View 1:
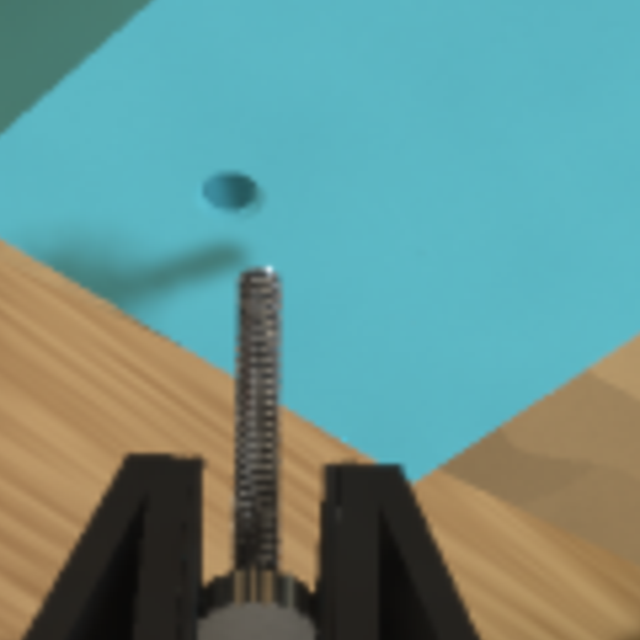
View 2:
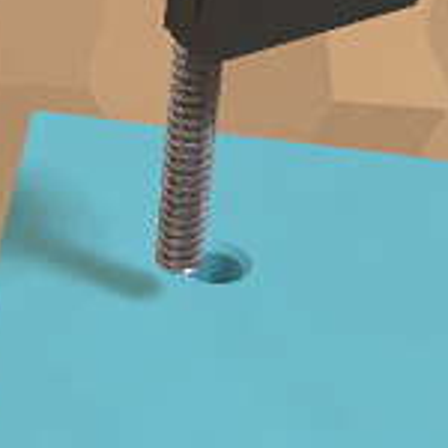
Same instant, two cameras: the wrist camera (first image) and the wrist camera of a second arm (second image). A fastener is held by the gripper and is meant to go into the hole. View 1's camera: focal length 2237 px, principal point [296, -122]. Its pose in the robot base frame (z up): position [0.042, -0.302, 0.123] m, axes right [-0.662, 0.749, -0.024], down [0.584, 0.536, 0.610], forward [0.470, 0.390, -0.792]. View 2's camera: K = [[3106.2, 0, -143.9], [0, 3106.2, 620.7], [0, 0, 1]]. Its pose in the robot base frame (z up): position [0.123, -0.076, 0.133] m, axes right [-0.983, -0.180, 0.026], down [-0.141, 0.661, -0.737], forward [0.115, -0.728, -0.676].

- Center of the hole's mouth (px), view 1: [228, 197]
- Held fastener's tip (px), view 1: [259, 279]
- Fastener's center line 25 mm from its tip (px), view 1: [255, 619]
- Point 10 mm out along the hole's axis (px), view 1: [221, 313]
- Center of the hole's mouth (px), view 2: [214, 261]
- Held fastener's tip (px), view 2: [178, 261]
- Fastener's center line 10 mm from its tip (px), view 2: [191, 127]
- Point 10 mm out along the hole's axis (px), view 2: [232, 126]
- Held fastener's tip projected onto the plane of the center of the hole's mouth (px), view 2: [174, 300]
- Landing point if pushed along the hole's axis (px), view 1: [261, 246]
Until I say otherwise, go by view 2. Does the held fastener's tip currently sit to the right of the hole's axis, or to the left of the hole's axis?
Left
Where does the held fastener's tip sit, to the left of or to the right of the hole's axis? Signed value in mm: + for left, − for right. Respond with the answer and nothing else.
2.2
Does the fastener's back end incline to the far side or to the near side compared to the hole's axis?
Near side
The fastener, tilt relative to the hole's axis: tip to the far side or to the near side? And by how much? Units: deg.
Far side, 3°
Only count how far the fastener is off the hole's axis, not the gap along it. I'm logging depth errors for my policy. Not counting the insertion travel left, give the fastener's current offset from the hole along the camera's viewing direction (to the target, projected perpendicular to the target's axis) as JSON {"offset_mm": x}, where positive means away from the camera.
{"offset_mm": -4.5}
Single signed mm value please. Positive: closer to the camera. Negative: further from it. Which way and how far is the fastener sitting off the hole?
4.5
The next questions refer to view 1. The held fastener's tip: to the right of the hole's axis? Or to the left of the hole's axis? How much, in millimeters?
Right, 2.3 mm
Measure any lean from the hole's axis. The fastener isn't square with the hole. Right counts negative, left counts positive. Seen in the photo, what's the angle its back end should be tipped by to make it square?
2°
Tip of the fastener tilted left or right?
Left
